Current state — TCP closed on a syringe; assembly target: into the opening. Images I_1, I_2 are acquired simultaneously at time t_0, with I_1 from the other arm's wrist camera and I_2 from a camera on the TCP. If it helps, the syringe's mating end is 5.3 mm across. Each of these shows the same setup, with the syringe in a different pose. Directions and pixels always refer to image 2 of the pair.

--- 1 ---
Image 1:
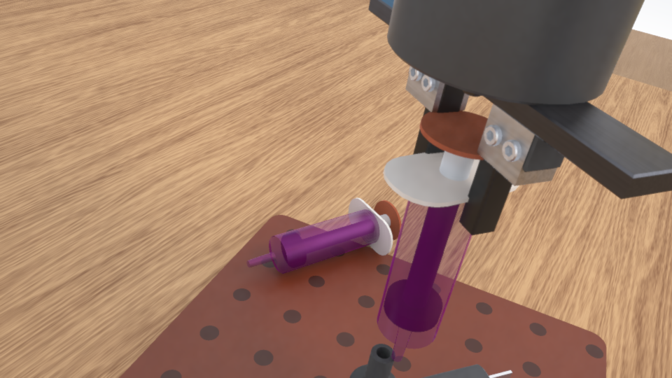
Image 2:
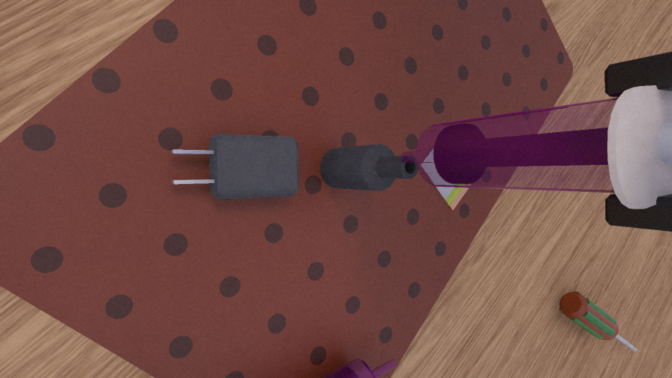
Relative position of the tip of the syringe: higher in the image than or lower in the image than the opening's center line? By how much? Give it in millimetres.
Higher, 4.1 mm

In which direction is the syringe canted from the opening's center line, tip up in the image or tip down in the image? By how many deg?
Down, 0.2 degrees

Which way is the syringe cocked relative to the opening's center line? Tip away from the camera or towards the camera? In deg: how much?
Away, 0.2 degrees

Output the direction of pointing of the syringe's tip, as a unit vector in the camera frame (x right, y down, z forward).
[-0.52, -0.03, 0.86]

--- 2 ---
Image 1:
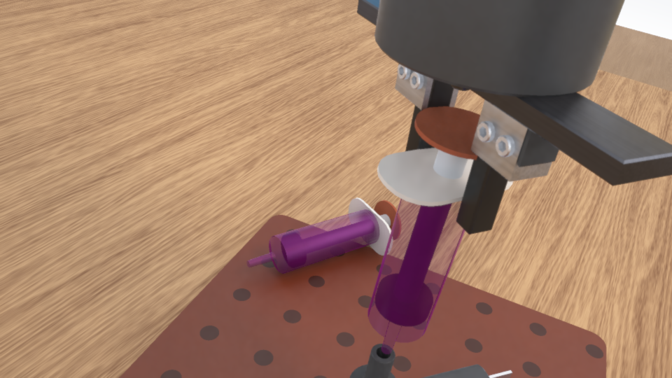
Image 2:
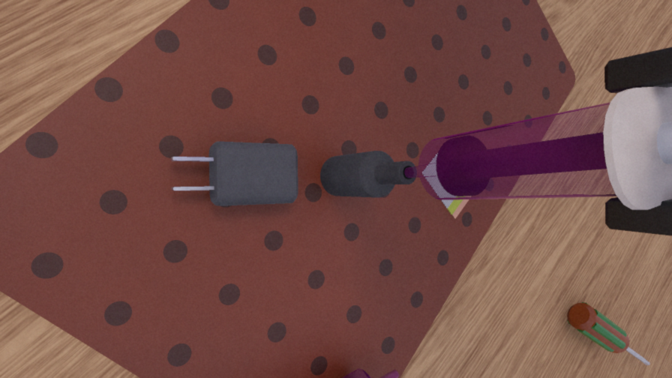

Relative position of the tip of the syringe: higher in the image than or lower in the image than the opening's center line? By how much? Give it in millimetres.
0.0 mm

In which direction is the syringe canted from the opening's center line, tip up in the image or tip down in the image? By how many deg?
Down, 2.4 degrees

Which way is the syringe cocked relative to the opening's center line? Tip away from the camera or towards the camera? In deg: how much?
Away, 0.6 degrees

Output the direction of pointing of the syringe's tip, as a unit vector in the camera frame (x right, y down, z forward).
[-0.49, 0.04, 0.87]

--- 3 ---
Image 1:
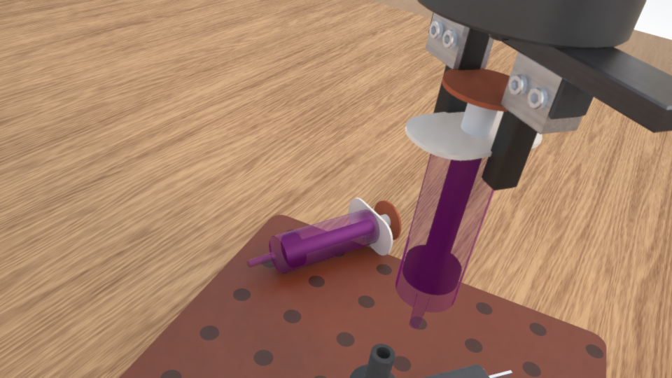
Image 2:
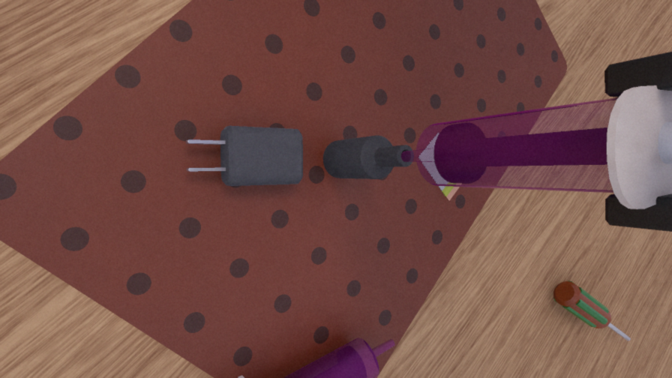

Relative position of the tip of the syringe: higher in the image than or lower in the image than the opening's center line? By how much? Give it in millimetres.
Lower, 0.2 mm

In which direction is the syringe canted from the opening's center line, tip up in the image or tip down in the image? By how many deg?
0.0 degrees

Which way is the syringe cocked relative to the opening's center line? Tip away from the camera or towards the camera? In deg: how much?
0.0 degrees

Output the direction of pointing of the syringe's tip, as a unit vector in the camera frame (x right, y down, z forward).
[-0.51, -0.03, 0.86]

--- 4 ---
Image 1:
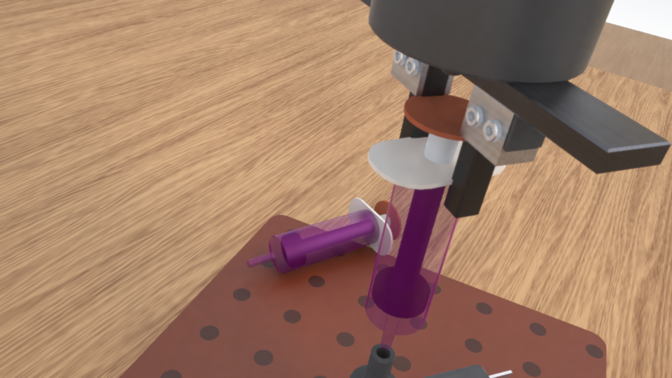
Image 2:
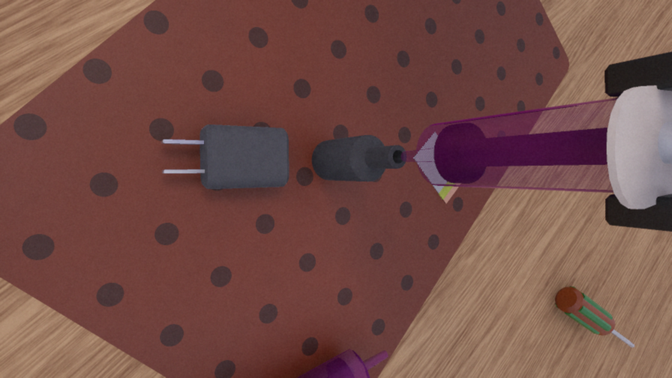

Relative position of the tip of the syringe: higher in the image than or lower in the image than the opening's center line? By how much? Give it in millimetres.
0.0 mm

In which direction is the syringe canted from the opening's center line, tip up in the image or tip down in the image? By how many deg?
0.0 degrees

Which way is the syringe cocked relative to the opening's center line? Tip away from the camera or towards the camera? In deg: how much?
0.0 degrees

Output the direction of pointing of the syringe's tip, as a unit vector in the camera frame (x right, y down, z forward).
[-0.51, -0.03, 0.86]
